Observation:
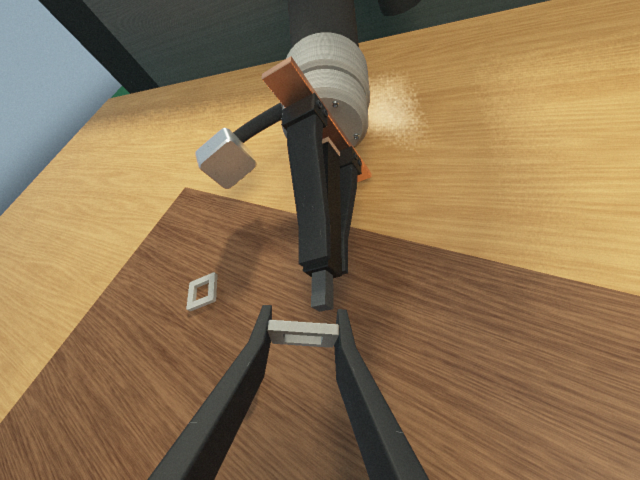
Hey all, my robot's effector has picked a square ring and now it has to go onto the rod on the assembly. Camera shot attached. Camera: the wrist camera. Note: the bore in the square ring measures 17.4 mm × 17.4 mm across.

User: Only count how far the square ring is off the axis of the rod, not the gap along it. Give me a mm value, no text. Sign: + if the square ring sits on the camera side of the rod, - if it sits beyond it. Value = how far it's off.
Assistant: 26.0

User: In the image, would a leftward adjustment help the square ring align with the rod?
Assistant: No

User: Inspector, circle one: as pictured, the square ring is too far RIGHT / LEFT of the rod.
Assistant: Left

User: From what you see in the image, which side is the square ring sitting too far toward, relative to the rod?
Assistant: The left

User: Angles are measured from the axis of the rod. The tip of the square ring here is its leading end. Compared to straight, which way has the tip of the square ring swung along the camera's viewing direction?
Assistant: Toward the camera

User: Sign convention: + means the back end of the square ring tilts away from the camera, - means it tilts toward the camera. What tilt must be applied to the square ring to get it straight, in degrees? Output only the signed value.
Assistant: -3.2

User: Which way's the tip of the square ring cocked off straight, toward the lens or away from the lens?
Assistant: Toward

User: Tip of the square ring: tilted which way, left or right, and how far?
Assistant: 2.3° to the right

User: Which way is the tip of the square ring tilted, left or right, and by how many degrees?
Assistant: Right, 2.3 degrees
